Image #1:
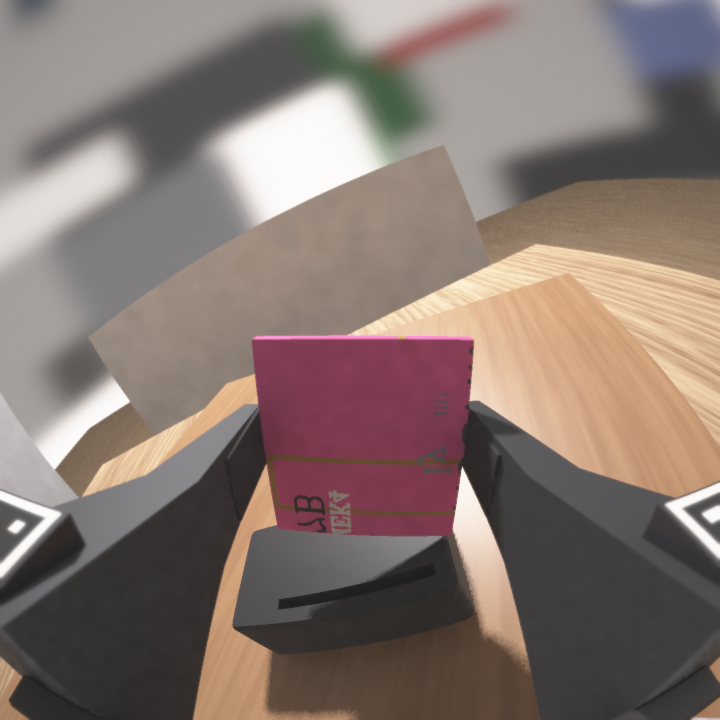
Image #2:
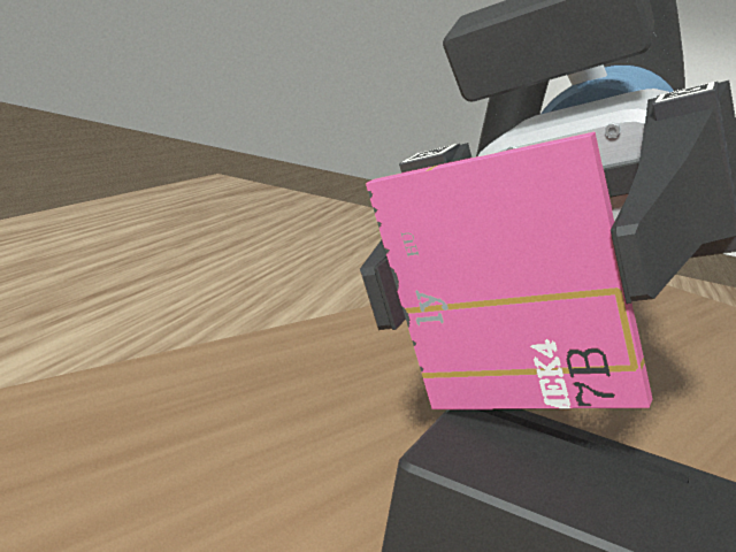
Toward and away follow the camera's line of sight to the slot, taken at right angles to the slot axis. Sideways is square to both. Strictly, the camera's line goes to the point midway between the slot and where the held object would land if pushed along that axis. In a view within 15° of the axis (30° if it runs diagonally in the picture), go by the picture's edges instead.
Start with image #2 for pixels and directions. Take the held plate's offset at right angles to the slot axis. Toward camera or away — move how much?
13.1 mm away from the camera.
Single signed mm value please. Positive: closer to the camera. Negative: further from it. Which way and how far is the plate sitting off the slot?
13.1
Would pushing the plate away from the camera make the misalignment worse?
No
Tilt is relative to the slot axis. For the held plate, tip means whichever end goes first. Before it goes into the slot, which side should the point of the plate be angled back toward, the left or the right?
It should be angled back toward the left.
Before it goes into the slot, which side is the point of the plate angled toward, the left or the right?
It's angled toward the right.
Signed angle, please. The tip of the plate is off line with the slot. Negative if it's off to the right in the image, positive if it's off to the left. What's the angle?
-25°
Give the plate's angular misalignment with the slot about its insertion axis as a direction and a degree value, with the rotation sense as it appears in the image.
clockwise 5 deg
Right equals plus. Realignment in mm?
12.4 mm
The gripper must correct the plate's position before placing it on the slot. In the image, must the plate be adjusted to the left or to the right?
To the right
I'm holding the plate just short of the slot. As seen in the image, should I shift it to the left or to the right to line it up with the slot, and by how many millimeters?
To the right, 12.4 mm
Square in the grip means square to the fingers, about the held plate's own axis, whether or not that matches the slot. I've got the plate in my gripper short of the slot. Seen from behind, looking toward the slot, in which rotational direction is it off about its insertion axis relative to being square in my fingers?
Clockwise
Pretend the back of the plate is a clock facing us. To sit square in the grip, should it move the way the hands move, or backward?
It should move backward, 5°.
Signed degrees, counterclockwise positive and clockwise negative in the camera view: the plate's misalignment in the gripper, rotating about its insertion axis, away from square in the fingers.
-5°
